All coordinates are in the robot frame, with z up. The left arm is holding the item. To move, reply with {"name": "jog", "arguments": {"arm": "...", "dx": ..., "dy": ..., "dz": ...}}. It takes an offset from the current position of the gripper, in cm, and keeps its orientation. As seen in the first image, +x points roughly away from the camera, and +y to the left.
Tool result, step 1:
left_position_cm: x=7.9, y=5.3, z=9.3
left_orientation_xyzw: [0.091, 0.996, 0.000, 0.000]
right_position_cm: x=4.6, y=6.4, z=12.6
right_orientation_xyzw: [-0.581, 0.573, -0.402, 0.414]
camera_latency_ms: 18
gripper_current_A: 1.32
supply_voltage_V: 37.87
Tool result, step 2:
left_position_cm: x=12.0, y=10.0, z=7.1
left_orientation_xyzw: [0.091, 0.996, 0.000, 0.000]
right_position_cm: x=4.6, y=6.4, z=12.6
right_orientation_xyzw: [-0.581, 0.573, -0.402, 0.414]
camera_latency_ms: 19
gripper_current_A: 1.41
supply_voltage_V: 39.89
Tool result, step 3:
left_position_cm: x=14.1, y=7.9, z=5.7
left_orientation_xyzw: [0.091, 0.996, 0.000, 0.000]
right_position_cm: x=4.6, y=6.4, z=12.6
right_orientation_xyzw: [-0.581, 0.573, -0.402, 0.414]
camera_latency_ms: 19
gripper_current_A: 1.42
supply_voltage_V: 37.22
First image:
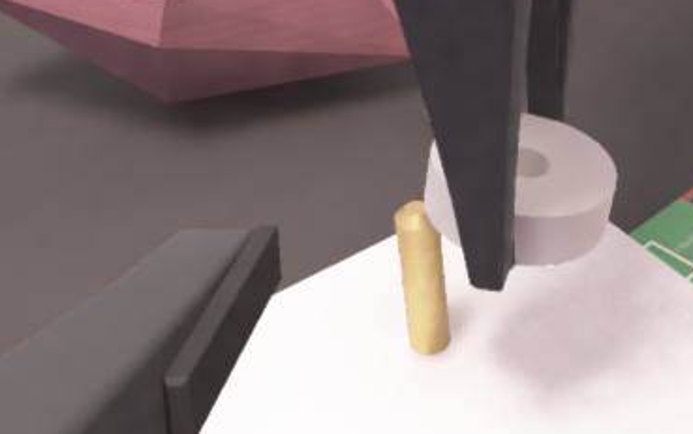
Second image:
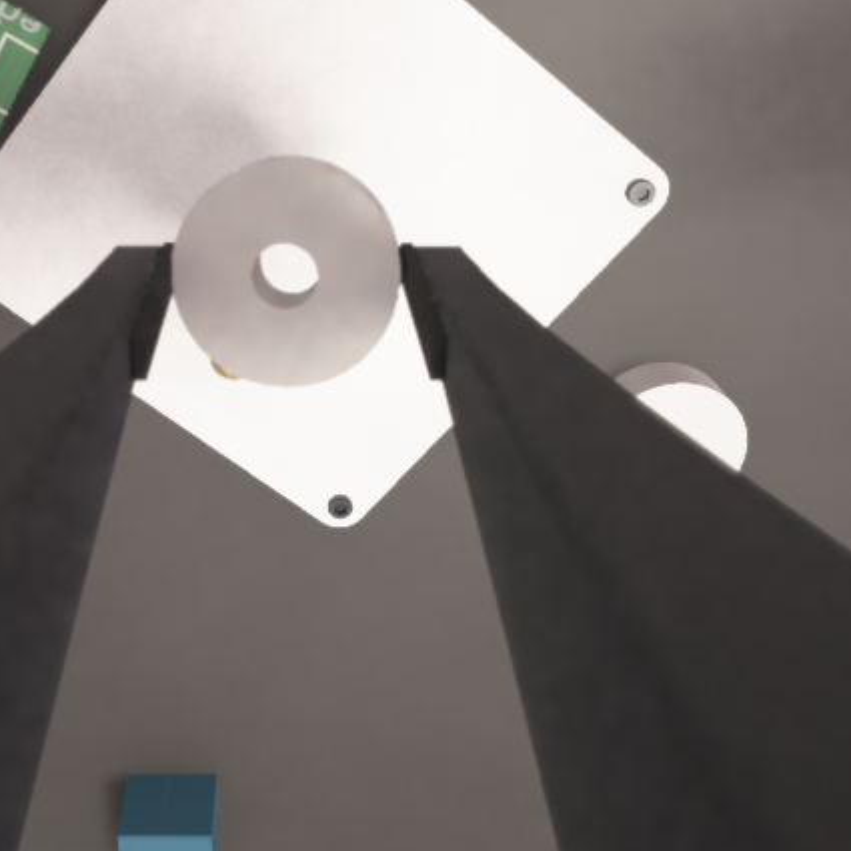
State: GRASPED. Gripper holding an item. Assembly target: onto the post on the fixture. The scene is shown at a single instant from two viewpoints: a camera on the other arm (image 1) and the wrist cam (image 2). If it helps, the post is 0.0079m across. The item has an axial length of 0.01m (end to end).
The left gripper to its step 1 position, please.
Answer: {"name": "jog", "arguments": {"arm": "left", "dx": -6.2, "dy": -2.6, "dz": 3.6}}
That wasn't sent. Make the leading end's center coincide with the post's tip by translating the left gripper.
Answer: {"name": "jog", "arguments": {"arm": "left", "dx": 1.3, "dy": 1.9, "dz": -1.0}}
